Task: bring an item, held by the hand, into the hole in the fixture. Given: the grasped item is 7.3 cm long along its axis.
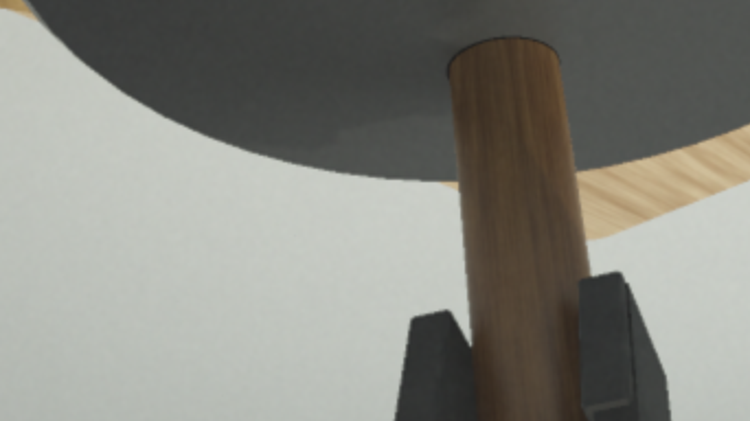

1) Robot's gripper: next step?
It's lined up and straight, so guide it straight in.

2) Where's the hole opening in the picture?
[503, 68]

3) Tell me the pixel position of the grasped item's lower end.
[504, 69]

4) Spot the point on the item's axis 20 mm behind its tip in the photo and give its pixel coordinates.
[519, 196]

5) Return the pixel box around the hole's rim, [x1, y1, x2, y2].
[446, 36, 559, 97]

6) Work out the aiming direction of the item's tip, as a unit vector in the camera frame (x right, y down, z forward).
[-0.13, -0.83, 0.54]

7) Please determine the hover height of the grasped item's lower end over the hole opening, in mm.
0.2

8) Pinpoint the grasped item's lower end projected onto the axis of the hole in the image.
[503, 69]

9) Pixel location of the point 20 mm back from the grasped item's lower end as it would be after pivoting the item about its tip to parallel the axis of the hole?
[519, 196]

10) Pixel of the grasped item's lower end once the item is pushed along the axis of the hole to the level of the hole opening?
[504, 68]
